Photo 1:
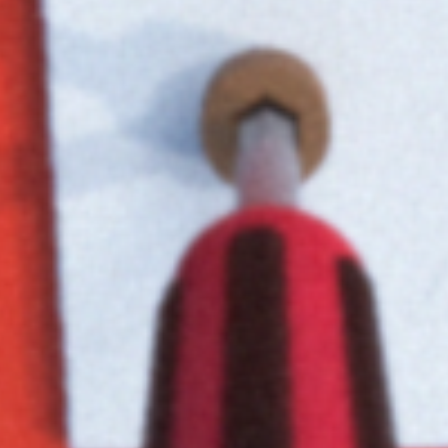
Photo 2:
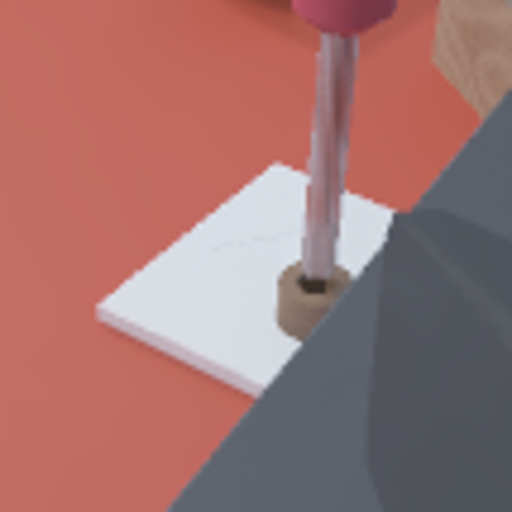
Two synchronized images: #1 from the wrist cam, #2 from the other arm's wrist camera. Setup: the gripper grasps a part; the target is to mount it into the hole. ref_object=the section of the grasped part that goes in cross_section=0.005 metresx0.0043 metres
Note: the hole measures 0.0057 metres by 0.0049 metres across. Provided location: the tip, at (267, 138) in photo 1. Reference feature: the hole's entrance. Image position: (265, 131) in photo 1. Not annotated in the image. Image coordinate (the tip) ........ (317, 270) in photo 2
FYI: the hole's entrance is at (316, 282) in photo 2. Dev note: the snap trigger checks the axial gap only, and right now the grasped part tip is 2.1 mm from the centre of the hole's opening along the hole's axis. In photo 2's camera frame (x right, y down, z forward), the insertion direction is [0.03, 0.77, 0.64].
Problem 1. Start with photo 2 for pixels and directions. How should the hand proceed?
It's lined up and straight, so slide it straight in.
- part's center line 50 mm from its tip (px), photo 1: (271, 334)
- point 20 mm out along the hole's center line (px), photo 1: (267, 196)
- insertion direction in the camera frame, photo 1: [-0.05, -0.44, 0.90]
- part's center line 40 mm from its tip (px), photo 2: (341, 29)
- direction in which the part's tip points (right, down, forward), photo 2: [0.03, 0.77, 0.64]
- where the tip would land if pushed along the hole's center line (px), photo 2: (316, 281)
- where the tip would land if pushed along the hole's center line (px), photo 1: (267, 132)
